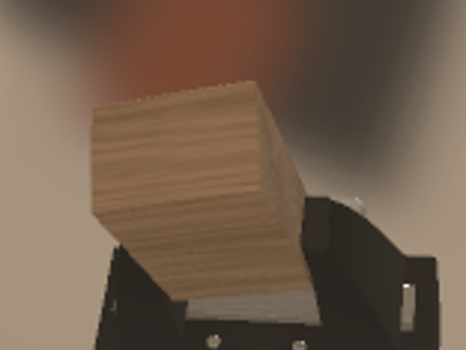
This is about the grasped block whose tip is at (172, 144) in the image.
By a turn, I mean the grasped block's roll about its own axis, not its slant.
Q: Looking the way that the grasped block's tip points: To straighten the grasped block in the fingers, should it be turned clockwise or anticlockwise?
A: Anticlockwise

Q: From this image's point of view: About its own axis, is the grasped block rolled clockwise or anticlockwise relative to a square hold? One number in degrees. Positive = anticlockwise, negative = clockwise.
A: 7
